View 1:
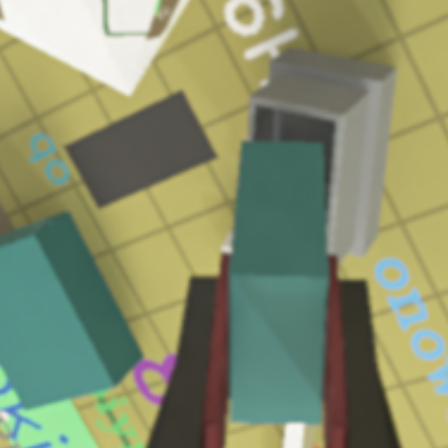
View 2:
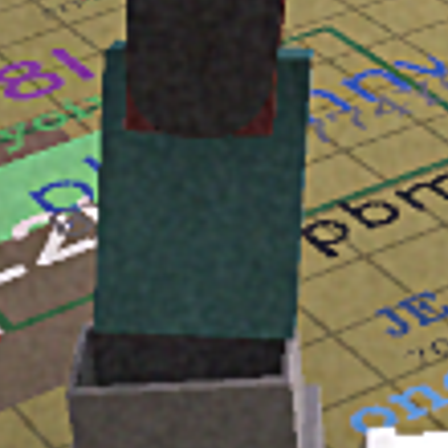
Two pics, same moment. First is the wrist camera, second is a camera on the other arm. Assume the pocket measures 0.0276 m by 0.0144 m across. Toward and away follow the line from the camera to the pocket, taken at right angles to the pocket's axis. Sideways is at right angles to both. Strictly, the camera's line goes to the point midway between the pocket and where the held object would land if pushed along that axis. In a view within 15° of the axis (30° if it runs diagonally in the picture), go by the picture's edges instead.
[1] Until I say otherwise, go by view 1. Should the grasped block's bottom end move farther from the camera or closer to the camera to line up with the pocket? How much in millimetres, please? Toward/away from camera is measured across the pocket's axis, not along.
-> Closer, 1.9 mm
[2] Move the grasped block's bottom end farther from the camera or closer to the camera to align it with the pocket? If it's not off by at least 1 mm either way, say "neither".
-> Closer
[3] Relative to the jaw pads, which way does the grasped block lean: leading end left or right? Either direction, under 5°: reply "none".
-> none
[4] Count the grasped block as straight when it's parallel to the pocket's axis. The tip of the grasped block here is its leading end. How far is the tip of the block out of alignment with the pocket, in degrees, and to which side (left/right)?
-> 21 degrees, left
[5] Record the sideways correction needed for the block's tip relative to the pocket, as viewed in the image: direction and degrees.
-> Right, 21°
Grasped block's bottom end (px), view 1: x=280, y=210
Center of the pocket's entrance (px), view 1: x=289, y=189
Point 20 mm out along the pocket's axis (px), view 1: x=242, y=236
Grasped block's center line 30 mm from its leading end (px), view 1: x=277, y=322
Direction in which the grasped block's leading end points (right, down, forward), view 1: [0.00, -0.51, 0.86]
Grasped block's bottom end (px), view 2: x=197, y=325
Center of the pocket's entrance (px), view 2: x=182, y=351
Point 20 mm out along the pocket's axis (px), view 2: x=165, y=223
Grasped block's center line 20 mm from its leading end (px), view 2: x=203, y=176
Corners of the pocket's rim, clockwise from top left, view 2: x=87, y=327, x=287, y=316, x=282, y=376, x=75, y=387
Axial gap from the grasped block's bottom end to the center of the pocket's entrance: 3.9 mm
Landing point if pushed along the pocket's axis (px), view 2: x=200, y=349
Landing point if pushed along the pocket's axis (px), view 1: x=288, y=202
